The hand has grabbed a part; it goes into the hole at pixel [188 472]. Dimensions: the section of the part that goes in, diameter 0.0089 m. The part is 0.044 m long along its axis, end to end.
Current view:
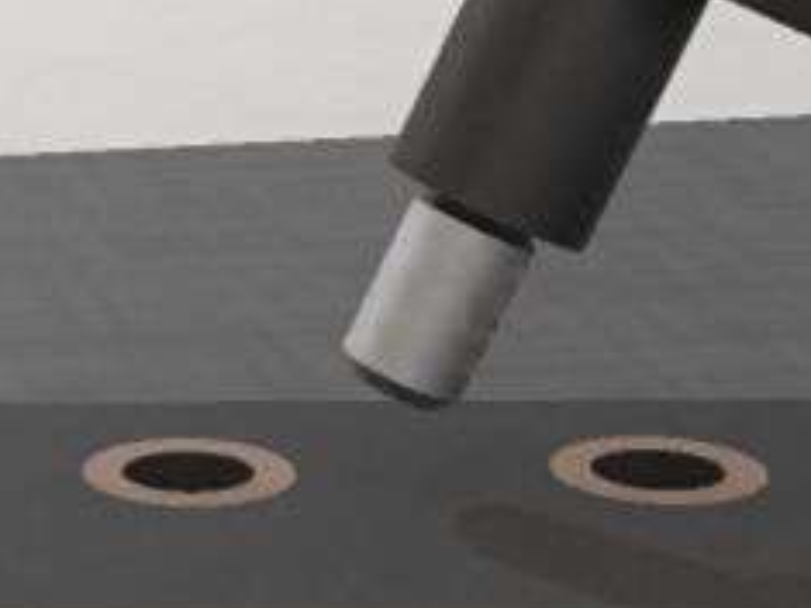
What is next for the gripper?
Swing the part's tail end 24° left and 7° to the near side, pivoting on its tip. Move the part 13.9 mm left. Then push it straight in.
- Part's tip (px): (392, 390)
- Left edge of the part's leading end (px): (351, 371)
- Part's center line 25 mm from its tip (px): (559, 54)
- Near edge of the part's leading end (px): (396, 399)
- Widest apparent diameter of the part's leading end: 91 px
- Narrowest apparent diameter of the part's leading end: 13 px
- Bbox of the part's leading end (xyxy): [351, 370, 434, 411]
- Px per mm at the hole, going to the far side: 4.6
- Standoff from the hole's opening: 6.4 mm
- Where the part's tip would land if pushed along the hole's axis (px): (388, 478)
